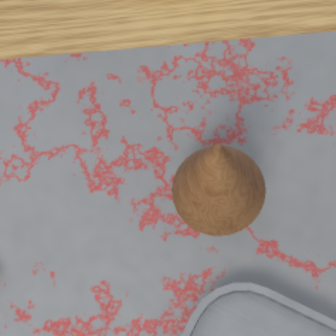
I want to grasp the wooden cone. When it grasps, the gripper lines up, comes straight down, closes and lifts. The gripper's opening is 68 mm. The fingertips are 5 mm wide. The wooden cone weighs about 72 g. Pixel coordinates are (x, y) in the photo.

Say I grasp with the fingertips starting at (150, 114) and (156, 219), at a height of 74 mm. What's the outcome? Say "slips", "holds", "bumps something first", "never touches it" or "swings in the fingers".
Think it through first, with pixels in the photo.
Way in: clear.
Between the pads: nothing. They close 28 mm to the side of it.
Answer: never touches it
